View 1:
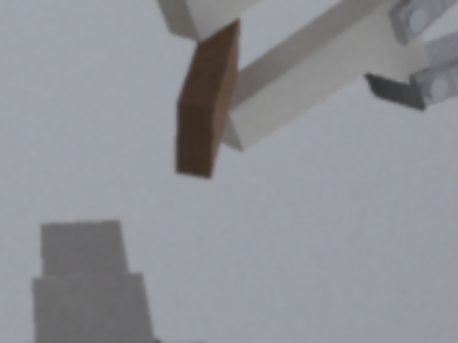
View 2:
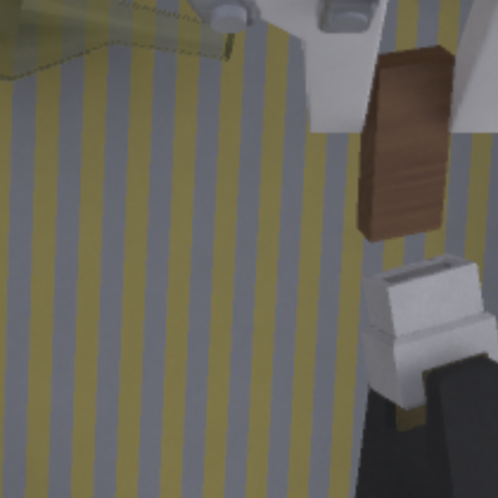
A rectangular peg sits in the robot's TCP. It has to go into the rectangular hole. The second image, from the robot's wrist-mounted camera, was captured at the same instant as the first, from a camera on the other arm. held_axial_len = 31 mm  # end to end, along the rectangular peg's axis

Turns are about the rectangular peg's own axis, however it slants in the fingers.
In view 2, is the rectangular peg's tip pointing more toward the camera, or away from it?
Away
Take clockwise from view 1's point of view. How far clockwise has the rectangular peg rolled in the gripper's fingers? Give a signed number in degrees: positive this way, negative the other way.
20.9
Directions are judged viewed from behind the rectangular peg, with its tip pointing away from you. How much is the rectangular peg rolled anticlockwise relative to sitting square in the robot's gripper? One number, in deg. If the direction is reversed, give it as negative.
20.9
